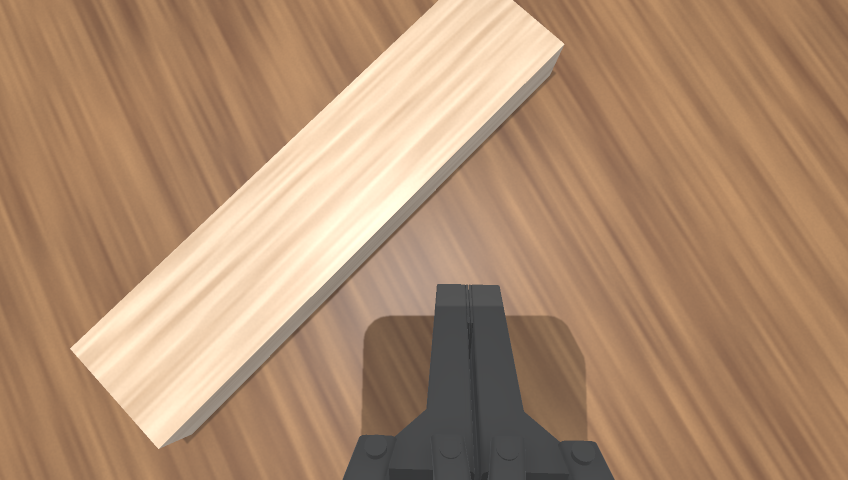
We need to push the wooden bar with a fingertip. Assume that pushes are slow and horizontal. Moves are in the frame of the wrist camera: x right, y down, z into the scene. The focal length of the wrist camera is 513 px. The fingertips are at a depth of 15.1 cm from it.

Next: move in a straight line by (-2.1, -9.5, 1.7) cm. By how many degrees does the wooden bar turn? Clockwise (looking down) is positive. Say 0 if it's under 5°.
-31

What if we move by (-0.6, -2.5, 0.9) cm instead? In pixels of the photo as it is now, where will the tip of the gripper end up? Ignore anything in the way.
(442, 228)

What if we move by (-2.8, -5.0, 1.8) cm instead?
(375, 154)
